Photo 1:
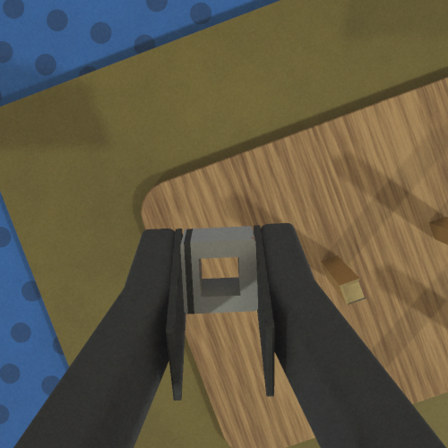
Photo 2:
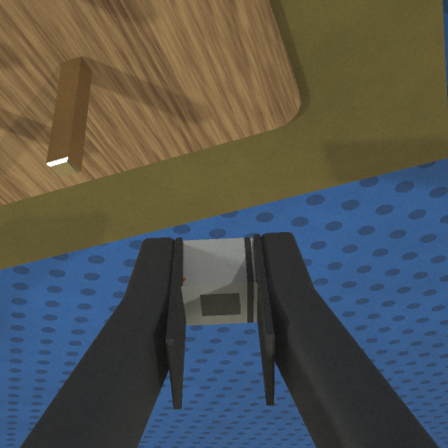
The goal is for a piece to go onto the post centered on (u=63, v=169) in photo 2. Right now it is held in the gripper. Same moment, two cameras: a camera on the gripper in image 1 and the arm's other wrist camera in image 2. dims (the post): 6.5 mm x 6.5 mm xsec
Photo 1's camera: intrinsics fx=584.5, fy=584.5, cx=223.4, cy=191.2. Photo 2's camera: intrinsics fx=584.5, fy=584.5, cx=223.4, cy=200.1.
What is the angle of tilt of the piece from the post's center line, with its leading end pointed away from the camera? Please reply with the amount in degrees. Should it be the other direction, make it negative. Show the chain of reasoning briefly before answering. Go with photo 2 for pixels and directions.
If it were straight, the piece would be seen about 59° from end-on
It's seen about 53° from end-on
Its back end leans 59 - 53 = 6° towards the camera, so its leading end points away from the camera
Answer: 6
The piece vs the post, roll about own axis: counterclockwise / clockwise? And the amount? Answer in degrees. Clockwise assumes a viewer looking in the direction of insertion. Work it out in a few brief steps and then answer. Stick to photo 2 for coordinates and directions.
Across its leading end, its midline runs from (184, 261) to (253, 258)
Matched to the post, that would run from (187, 267) to (251, 251)
So it's rolled about 18° clockwise
Answer: Clockwise, 18°
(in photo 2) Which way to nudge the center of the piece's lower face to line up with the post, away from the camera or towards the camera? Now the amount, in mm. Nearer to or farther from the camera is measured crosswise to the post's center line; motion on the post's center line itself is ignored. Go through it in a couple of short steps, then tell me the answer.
Photo 2: leading end at (219, 259), post at (63, 169)
Photo 1: leading end at (219, 260), post at (353, 292)
Let g be the gap along the axis, d the offset away from photo 2's camera, and s the offset to the right in photo 2
s ≈ 41.0 mm
In photo 2 it looks 17.9 mm out along the axis: 0.78 g + 0.62 d - 0.1 s = 17.9
In photo 1 it looks -27.9 mm out along the axis: 0.3 g - 0.66 d - 0.69 s = -27.9
Solving: g = 21.1 mm, d = 9.0 mm
Answer: Towards, 9.0 mm
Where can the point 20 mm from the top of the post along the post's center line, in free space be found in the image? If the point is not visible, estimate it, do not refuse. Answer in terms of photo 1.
(368, 310)
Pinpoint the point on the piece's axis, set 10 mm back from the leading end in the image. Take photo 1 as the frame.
(219, 272)
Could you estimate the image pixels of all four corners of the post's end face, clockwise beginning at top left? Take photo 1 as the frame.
(342, 287), (358, 281), (364, 297), (348, 303)
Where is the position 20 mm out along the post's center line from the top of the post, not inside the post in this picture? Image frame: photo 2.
(55, 233)
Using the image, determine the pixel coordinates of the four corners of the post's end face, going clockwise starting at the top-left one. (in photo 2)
(49, 166), (66, 161), (77, 172), (60, 177)
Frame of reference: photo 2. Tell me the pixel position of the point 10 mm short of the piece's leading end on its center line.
(220, 291)
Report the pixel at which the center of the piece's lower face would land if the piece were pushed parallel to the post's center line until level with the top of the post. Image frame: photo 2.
(215, 195)
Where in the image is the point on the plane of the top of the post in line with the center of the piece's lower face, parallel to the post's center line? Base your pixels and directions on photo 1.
(221, 247)
